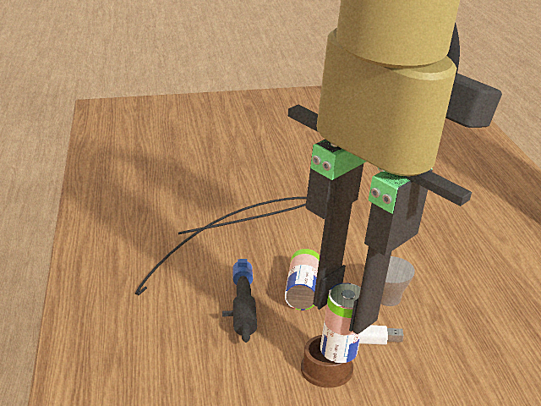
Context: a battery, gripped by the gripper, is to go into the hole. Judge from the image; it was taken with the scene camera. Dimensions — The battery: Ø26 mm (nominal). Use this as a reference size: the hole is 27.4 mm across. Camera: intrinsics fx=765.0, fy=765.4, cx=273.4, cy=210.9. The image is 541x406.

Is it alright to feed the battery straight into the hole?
No. Swing the battery's back end 5° to the left and 4° further from the camera, pivoting on its leading end. Move the battery 8 mm to the left and 6 mm further from the camera. Then slide it straight in.
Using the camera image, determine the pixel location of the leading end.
[338, 349]
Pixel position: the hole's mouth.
[328, 349]
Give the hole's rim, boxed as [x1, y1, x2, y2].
[308, 336, 347, 362]
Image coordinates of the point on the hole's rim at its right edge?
[347, 350]
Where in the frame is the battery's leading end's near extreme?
[338, 363]
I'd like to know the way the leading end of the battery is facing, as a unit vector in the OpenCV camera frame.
[-0.08, 0.81, 0.58]
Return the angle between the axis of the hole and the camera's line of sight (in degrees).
49°
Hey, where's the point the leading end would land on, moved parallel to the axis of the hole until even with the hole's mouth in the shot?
[338, 355]
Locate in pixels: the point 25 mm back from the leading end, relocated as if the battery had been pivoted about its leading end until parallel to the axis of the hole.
[340, 321]
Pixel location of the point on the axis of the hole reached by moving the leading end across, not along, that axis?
[328, 343]
